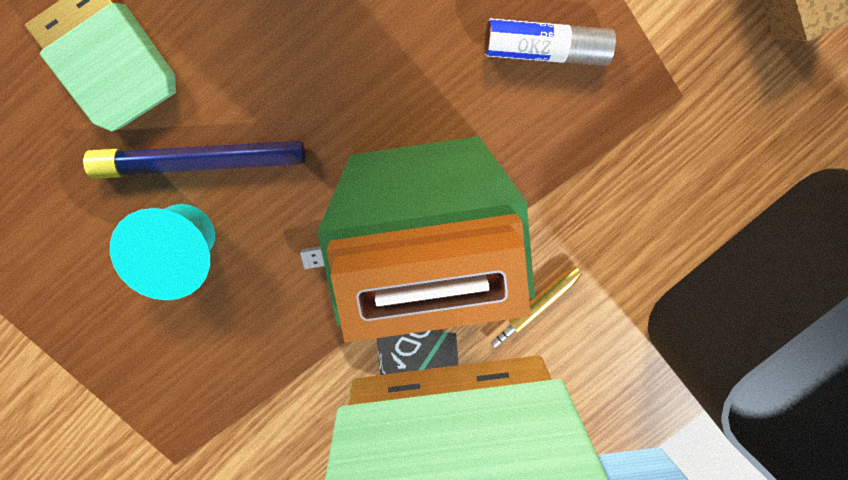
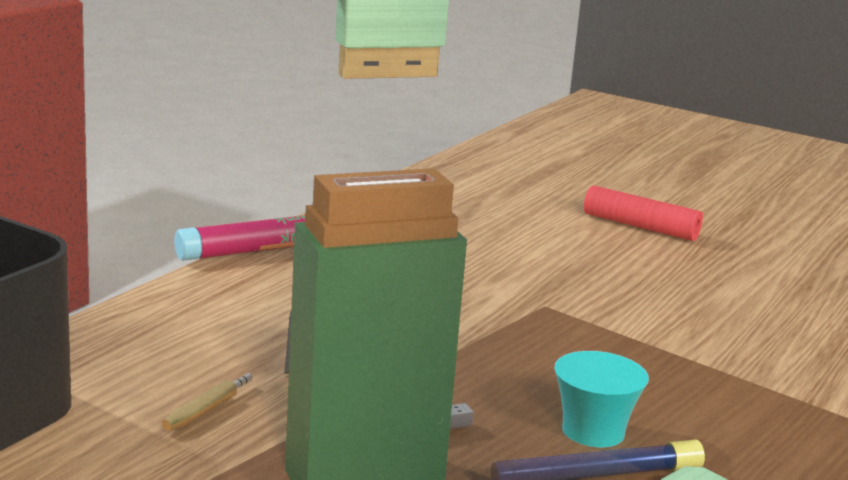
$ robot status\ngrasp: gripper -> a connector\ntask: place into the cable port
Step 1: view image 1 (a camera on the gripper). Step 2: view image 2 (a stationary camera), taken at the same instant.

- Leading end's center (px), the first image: [448, 381]
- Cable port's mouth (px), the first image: [432, 295]
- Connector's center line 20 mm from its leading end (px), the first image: [458, 456]
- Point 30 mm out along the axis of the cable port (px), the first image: [439, 360]
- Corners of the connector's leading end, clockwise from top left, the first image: [350, 378], [542, 354], [544, 385], [356, 409]
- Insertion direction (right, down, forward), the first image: [-0.03, -0.33, 0.94]
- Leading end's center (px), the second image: [388, 75]
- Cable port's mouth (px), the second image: [384, 179]
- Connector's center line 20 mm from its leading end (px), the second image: [391, 18]
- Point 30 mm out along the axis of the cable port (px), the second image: [389, 98]
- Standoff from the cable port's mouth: 38.4 mm
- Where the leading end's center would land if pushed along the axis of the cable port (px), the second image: [381, 180]
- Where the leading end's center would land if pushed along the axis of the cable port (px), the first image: [436, 293]
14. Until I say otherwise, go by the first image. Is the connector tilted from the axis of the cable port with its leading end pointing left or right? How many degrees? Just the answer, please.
0.0 degrees
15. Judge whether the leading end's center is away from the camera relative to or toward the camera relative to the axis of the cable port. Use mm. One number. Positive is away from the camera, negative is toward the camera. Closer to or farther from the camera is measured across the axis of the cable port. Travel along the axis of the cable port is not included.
-0.5
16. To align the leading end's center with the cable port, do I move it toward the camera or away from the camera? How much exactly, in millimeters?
Away, 0.5 mm
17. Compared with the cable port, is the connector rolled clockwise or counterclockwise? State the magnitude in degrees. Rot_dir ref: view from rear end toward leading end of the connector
Clockwise, 1.0 degrees
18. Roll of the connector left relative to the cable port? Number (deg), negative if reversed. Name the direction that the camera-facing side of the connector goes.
-1.0
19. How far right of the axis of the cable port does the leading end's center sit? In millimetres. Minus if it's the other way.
1.2
